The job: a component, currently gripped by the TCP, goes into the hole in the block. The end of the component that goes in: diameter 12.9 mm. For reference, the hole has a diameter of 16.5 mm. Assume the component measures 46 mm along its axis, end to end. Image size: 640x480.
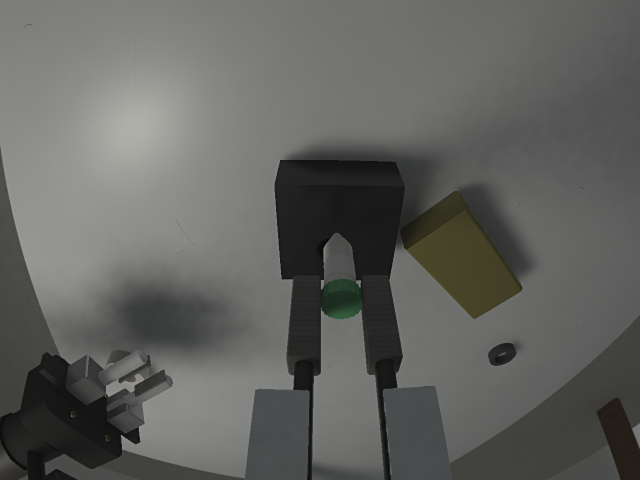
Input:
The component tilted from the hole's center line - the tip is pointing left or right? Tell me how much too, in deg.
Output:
left, 1°

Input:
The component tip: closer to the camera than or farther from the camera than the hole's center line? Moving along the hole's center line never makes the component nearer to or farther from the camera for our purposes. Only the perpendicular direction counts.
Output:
closer

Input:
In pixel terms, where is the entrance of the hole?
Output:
(334, 252)

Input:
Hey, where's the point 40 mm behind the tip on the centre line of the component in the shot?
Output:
(341, 294)

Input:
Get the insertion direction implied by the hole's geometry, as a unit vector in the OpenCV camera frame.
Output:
[0.01, -0.61, 0.79]

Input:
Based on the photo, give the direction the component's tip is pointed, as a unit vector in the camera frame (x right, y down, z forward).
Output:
[-0.01, -0.58, 0.81]

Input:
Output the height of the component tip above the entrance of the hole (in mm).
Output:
7 mm

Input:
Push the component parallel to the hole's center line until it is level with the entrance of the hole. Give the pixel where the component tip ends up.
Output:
(336, 226)

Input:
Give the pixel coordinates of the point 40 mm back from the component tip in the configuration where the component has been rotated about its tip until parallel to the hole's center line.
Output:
(339, 297)

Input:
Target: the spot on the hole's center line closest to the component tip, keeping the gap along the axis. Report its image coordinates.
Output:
(334, 261)

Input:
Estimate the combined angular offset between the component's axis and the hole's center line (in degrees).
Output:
2°
